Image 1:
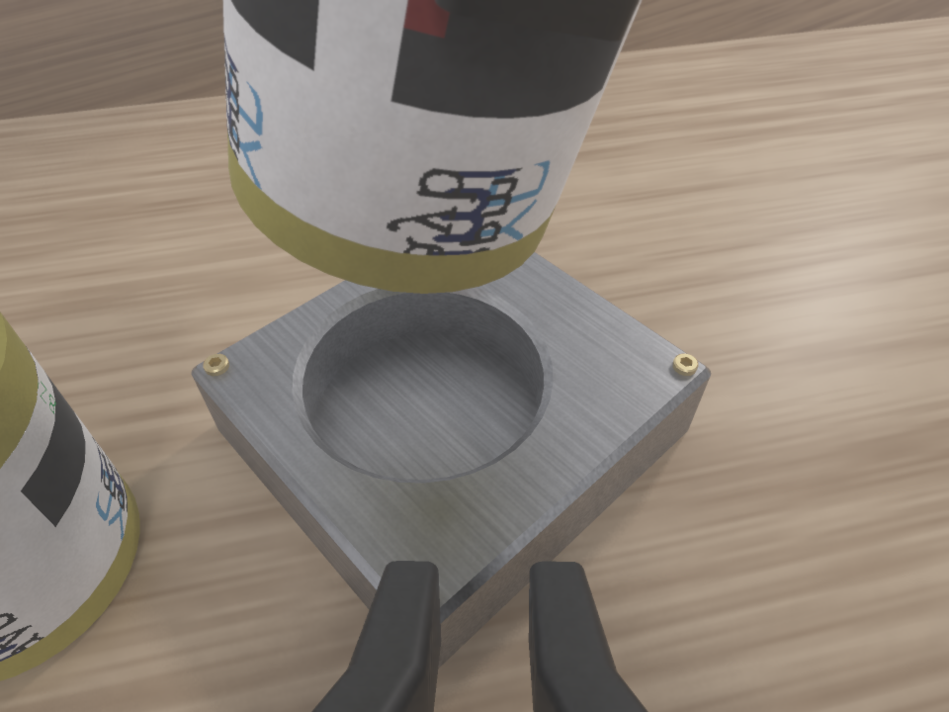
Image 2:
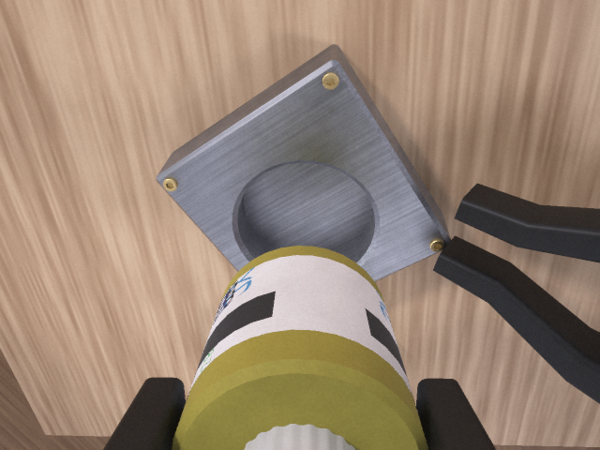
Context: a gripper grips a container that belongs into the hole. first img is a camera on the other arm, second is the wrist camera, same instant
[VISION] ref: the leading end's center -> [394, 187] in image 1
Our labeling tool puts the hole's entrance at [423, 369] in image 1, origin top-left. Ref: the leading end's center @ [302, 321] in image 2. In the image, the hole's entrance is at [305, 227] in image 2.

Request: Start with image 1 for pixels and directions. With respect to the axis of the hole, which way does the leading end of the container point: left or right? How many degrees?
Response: Left, 13.6 deg
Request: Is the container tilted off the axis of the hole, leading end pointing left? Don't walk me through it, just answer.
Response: Yes
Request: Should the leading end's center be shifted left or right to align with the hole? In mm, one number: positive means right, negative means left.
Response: 2.4
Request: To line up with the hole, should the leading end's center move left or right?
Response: Right
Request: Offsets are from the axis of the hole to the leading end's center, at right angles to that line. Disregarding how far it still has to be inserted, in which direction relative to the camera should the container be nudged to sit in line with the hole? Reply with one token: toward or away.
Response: away
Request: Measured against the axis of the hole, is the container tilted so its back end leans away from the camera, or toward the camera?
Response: Toward
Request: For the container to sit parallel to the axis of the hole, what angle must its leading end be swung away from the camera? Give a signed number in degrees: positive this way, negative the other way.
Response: -2.5
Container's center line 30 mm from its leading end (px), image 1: [425, 22]
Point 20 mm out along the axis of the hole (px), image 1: [418, 311]
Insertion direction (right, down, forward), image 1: [0.00, 0.65, 0.76]
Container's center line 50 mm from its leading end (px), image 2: [300, 424]
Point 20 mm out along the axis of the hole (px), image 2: [302, 255]
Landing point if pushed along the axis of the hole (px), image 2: [310, 233]
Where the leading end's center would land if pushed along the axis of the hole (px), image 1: [414, 377]
